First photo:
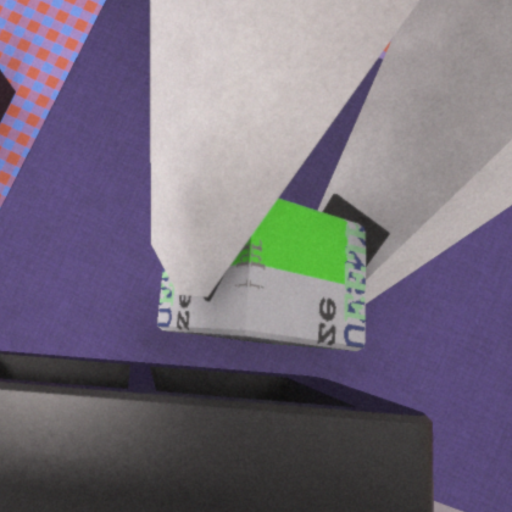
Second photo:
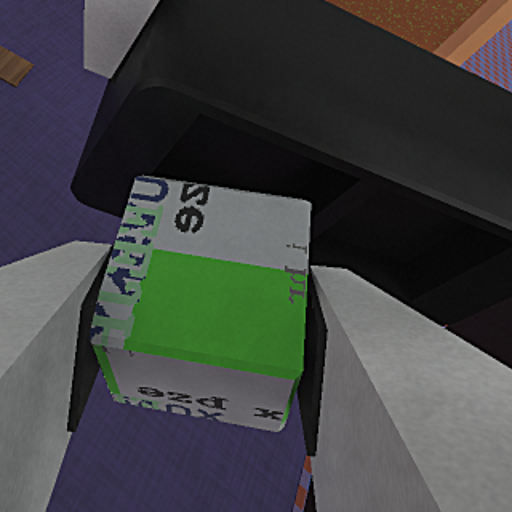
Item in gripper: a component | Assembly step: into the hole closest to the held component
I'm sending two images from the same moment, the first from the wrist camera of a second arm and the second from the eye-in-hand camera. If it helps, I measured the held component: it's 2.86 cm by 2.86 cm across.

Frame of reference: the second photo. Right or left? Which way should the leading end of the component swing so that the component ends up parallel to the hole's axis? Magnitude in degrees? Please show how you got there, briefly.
Leading end at (222, 227)
20 mm back along its center line: (200, 354)
If it were straight, that would be at (207, 353)
The difference has a component of 7.6 px left
At about 6.61 px/mm, that's 7.6 / 6.61 = 1.1 mm
Its rear end leans asin(1.1 / 20) = 3° that way, so its leading end points right
Answer: Left, 3 degrees
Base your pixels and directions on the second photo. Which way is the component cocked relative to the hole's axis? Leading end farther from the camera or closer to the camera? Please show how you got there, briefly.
If it were straight, the component would be seen about 62° from end-on
It's seen about 64° from end-on
Its rear end leans 64 - 62 = 2° farther from the camera, so its leading end points closer to the camera
Answer: Closer
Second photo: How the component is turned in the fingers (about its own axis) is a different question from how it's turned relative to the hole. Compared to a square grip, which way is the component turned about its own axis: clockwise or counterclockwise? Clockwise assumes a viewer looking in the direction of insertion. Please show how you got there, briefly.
Across its leading end, its midline runs from (149, 215) to (296, 239)
Square in the fingers, that would run from (148, 213) to (296, 240)
So it's rolled about 3° counterclockwise
Answer: Counterclockwise
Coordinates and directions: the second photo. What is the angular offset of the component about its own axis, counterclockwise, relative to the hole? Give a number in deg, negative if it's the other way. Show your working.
Across its leading end, its midline runs from (149, 215) to (296, 239)
Matched to the hole, that would run from (154, 200) to (286, 253)
So it's rolled about 26° counterclockwise
Answer: 26
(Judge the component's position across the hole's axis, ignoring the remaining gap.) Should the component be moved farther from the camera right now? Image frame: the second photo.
Yes
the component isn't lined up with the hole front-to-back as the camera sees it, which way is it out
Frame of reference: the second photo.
forward, toward the camera
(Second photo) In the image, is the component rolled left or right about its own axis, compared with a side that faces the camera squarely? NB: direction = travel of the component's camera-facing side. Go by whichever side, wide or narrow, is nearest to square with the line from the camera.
Left
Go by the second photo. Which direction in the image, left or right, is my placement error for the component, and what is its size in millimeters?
Left, 2.5 mm
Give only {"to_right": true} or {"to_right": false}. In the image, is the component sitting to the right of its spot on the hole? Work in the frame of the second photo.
{"to_right": false}
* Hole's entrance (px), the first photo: (233, 383)
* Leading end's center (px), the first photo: (252, 340)
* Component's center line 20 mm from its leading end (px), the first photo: (258, 244)
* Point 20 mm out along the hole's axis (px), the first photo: (238, 284)
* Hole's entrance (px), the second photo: (239, 190)
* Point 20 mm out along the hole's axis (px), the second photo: (229, 299)
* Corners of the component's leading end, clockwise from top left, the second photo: (143, 175), (305, 200), (290, 271), (153, 249)
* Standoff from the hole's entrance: 8.9 mm
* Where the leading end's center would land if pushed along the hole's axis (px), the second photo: (227, 183)
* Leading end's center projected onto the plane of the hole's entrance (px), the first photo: (250, 385)
